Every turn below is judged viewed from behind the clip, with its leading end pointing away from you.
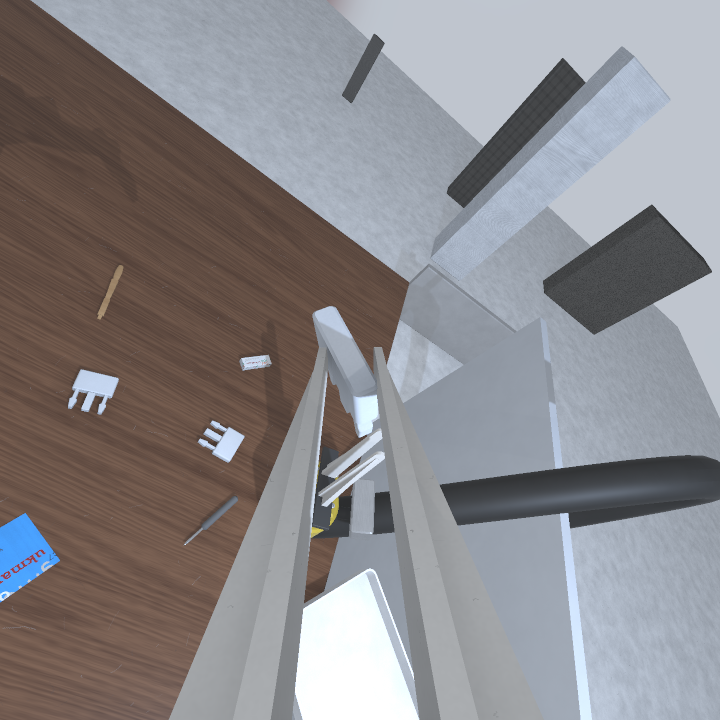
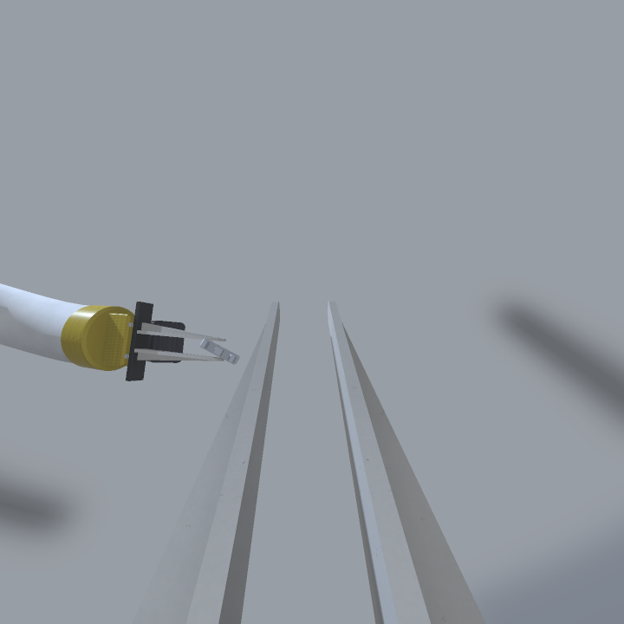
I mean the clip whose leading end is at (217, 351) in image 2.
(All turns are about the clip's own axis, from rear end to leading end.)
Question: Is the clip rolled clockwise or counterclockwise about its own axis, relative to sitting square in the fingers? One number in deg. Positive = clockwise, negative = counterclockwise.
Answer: -23.4
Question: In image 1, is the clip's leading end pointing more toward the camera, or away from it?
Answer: Away
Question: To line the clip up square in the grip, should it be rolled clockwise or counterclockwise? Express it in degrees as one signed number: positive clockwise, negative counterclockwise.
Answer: 23.4
